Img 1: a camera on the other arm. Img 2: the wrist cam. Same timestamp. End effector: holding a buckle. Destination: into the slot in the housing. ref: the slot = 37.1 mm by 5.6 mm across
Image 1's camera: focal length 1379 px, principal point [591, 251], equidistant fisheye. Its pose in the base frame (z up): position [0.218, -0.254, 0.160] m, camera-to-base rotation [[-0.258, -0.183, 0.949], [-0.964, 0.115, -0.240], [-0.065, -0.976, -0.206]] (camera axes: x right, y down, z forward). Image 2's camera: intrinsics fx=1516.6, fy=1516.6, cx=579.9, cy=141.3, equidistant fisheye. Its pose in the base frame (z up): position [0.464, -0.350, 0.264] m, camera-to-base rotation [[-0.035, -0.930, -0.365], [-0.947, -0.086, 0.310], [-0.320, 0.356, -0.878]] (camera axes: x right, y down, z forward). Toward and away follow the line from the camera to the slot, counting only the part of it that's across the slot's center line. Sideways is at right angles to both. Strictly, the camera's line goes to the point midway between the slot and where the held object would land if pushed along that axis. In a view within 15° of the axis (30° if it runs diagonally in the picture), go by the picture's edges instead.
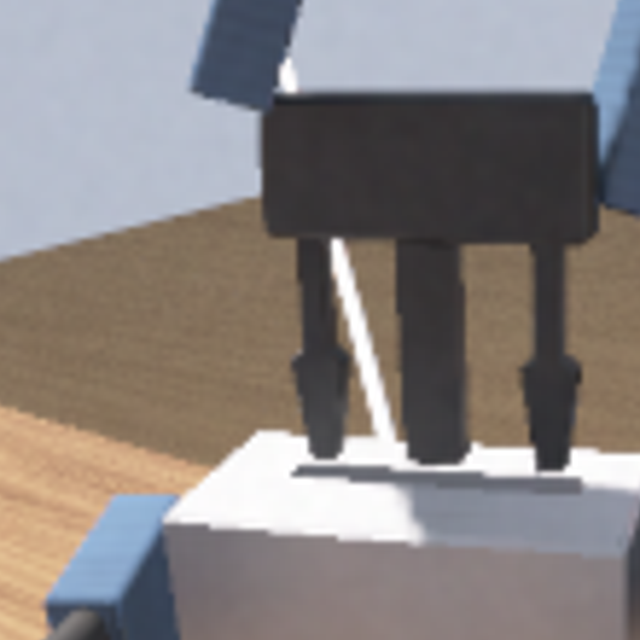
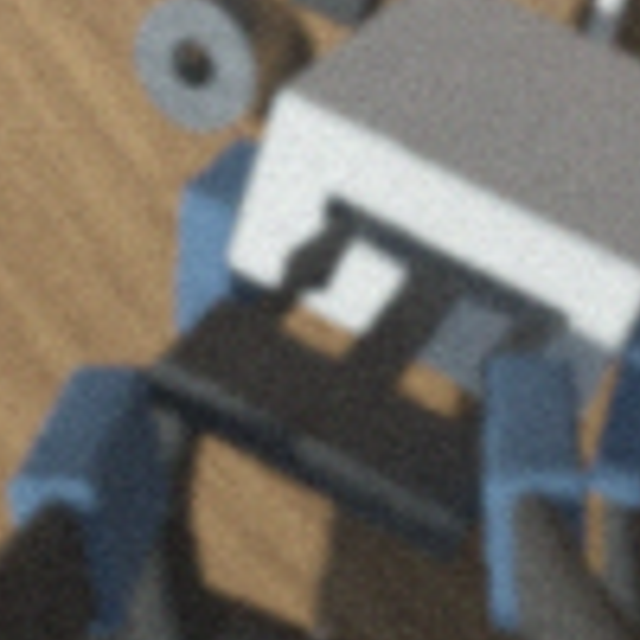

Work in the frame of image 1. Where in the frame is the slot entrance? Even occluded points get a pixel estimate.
[434, 478]
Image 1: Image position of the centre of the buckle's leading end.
[437, 460]
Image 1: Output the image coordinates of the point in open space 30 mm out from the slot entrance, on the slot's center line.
[423, 238]
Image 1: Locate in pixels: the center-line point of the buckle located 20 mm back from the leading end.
[430, 301]
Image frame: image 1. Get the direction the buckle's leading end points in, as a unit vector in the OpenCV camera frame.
[0.01, 0.98, 0.22]
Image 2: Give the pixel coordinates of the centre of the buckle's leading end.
[439, 279]
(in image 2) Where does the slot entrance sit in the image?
[442, 266]
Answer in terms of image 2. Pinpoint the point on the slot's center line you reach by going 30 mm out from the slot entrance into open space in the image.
[353, 381]
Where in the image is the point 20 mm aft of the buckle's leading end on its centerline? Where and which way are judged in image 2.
[381, 354]
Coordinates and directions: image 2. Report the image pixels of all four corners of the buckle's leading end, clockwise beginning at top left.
[337, 212], [553, 322], [542, 346], [329, 236]
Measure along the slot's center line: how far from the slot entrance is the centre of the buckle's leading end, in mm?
3 mm
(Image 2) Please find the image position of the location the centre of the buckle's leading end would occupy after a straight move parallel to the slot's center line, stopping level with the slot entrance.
[446, 270]
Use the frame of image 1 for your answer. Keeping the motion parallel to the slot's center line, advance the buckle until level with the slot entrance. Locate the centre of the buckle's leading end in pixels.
[438, 479]
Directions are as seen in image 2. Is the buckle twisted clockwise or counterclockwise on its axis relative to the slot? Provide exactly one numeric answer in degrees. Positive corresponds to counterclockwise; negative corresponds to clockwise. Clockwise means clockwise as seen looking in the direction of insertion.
0
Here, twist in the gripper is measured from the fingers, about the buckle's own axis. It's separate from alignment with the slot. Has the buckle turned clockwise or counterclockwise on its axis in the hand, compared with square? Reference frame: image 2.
Clockwise
